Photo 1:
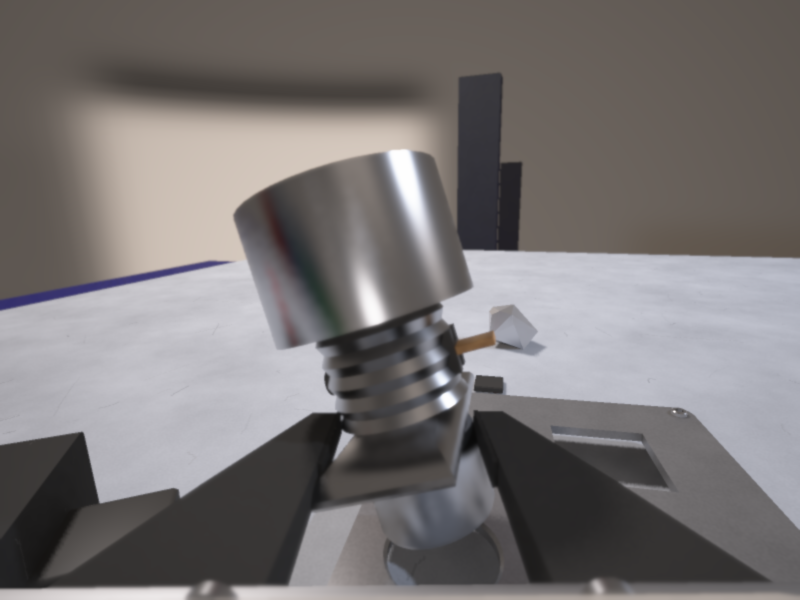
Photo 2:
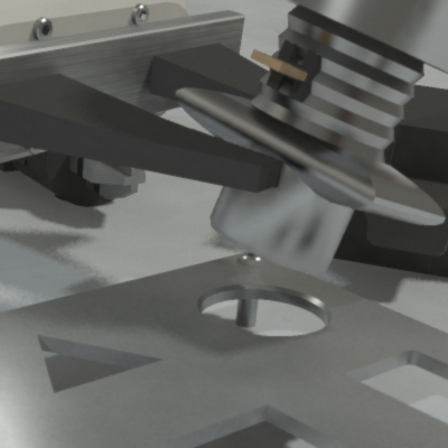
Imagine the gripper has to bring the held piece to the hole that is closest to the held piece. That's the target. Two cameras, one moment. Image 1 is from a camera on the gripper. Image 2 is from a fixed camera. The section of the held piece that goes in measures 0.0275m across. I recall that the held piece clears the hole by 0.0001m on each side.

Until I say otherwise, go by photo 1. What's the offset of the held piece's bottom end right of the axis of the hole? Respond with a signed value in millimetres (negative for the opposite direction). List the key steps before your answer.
Tip at (438, 510), hole at (442, 551)
Gap along the axis ≈ 13.3 mm
Pushed straight in, it lands at (438, 557)
Its miss has a component of 4.0 px left
Scale that way ≈ 4.12 px/mm
Offset = 4.0 / 4.12 = 1.0 mm
=> -1.0
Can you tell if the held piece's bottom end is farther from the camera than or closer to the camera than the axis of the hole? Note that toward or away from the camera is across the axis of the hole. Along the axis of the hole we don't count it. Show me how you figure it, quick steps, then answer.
Photo 1: tip at (438, 510), hole at (442, 551)
Photo 2: tip at (266, 248), hole at (264, 309)
Let g be the gap along the axis, d the offset away from photo 1's camera, and s the offset to the right in photo 1
s ≈ -1.0 mm
In photo 1 it looks 8.2 mm out along the axis: 0.71 g + 0.7 d = 8.2
In photo 2 it looks 13.0 mm out along the axis: 0.93 g - 0.21 d - 0.3 s = 13.0
Solving: g = 13.3 mm, d = -1.7 mm
=> closer
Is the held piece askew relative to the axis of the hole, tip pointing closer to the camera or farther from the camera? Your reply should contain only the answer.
closer
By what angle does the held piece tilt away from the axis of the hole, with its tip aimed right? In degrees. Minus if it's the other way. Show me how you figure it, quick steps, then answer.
Tip at (438, 510)
50 mm back along its center line: (374, 307)
If it were straight, that would be at (439, 304)
The difference has a component of 68.5 px left
At about 4.57 px/mm, that's 68.5 / 4.57 = 15.0 mm
Its back end leans asin(15.0 / 50) = 17° that way, so its tip points right
=> 17
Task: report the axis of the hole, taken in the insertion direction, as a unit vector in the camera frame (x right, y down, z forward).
[0.02, 0.97, 0.24]
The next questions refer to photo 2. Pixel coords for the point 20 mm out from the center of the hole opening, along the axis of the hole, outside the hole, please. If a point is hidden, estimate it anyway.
(273, 220)
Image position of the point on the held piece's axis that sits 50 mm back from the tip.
(365, 24)
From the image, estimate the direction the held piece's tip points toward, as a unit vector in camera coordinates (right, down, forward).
[-0.40, 0.88, 0.27]
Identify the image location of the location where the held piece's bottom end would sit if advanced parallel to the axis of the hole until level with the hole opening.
(260, 305)
